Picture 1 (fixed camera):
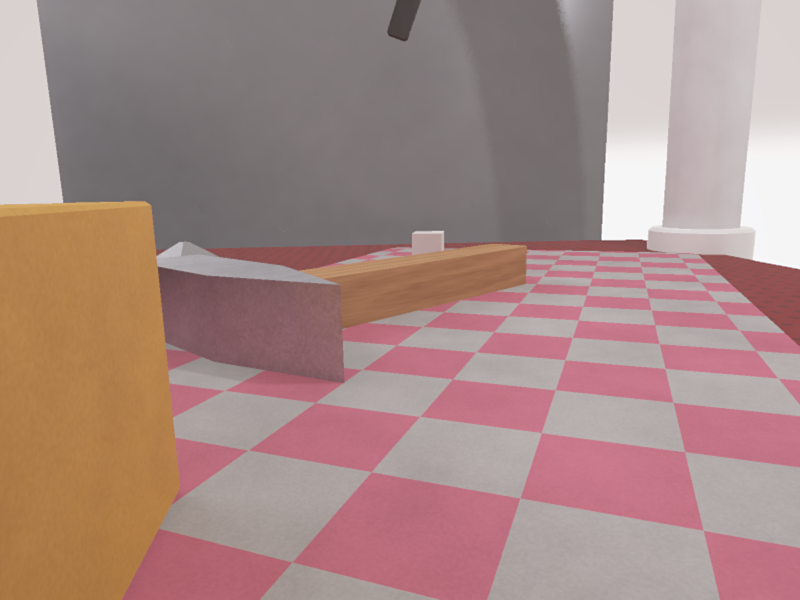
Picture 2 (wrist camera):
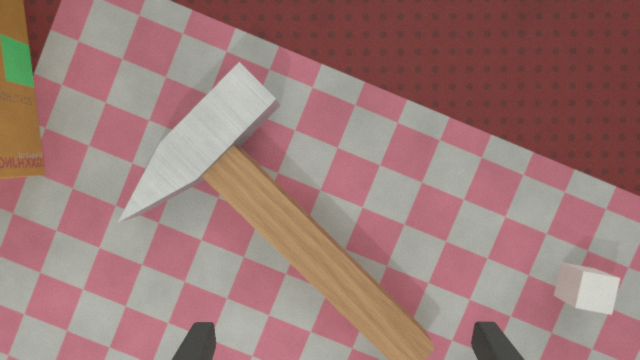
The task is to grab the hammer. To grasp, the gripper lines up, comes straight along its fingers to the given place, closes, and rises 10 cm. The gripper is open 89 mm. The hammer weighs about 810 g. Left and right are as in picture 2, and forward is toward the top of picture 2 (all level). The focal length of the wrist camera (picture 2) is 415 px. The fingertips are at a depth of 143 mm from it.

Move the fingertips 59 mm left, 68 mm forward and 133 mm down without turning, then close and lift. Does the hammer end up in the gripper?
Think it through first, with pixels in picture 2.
Open fingertips: [172, 148] and [308, 148]
Their height above the table: 13 mm
Way in: a finger hits the hammer at [160, 166].
Answer: No.

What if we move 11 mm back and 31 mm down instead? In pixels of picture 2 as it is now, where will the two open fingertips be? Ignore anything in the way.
[233, 329] and [444, 329]
